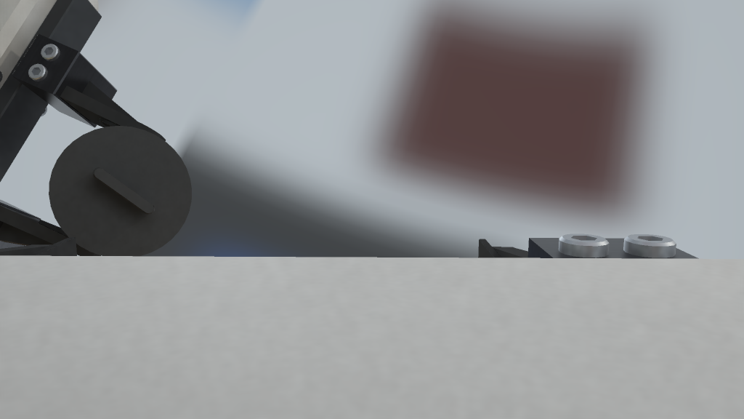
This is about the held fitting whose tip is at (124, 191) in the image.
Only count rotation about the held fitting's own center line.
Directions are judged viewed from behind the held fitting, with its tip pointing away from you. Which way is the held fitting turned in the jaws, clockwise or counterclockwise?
counterclockwise
